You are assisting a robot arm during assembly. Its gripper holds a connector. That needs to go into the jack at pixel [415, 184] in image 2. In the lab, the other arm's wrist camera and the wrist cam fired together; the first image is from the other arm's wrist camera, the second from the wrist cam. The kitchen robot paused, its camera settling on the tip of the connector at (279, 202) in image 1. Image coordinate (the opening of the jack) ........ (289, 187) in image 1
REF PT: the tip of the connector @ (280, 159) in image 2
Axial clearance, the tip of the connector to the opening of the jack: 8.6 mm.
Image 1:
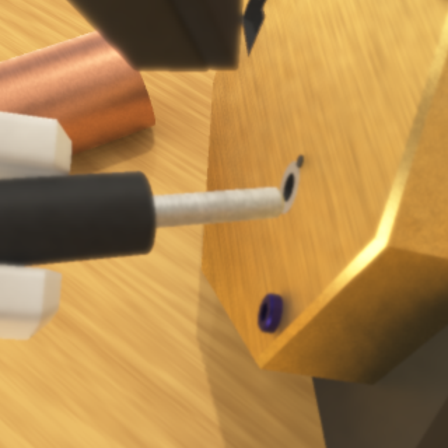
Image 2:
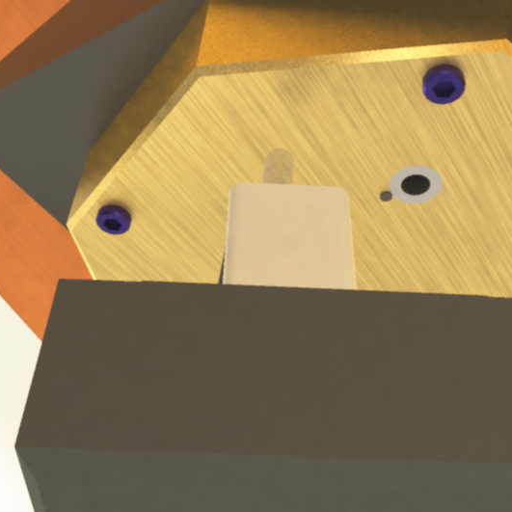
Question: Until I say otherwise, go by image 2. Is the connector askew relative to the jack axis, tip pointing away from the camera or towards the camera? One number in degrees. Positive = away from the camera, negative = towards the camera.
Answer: 17
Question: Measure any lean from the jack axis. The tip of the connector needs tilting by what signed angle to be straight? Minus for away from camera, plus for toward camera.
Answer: +17°
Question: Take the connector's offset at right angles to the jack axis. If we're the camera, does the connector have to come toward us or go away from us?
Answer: away from us
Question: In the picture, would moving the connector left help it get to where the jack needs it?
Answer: No
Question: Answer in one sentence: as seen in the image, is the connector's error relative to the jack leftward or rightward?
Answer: Its error is leftward.
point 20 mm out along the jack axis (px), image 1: (157, 157)
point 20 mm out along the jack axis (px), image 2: (422, 283)
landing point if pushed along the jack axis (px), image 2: (283, 119)
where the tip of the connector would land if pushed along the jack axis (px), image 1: (340, 215)
